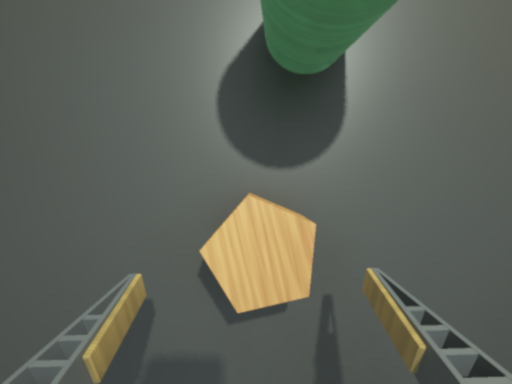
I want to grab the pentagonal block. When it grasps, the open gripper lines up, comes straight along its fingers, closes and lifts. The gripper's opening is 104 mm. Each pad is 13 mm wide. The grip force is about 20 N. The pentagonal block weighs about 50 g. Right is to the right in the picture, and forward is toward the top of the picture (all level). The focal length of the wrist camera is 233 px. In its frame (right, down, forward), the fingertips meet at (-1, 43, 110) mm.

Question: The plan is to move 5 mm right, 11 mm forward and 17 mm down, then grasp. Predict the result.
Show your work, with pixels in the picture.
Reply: Open fingertips: (168, 250) and (358, 246)
Their height above the table: 25 mm
Way in: clear.
The fingers overlap it by 14 mm from their tips.
Width at the pads: 57 mm
Once gripped, the pads press on it head-on.
Weight: about 50 g
Center of mass: (260, 246)
The pads can hold that.
Answer: It's held firmly, and lifts cleanly.

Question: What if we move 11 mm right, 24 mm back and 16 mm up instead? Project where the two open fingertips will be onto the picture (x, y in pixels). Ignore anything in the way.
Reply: (153, 358) and (407, 351)

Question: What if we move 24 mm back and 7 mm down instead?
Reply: (151, 326) and (356, 320)

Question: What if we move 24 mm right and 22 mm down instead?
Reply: (205, 267) and (387, 263)
